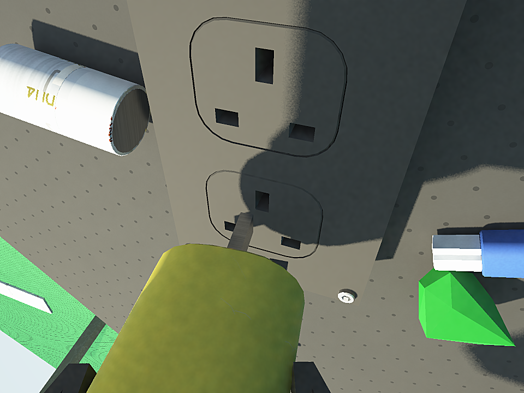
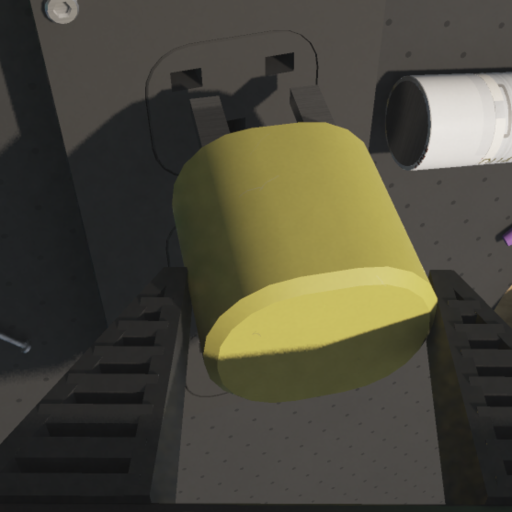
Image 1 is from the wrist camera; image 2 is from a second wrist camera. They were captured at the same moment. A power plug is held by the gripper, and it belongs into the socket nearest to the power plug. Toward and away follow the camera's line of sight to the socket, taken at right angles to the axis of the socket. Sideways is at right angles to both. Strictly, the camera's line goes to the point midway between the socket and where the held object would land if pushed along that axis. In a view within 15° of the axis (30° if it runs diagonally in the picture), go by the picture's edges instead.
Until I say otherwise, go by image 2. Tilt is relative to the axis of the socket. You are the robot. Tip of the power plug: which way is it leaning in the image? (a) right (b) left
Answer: a

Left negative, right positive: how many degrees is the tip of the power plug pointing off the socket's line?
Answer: 7°

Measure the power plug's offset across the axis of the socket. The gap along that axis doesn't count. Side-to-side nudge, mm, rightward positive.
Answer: -1 mm

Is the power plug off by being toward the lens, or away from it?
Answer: Away from the lens, 1 mm.

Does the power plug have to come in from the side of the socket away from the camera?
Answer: Yes

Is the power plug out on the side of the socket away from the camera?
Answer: Yes
